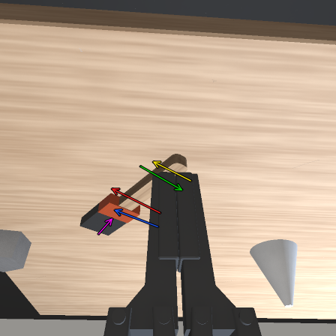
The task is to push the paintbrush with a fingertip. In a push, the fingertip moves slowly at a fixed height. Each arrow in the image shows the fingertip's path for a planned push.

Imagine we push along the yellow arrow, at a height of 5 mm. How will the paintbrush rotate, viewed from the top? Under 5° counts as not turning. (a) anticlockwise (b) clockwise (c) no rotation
a
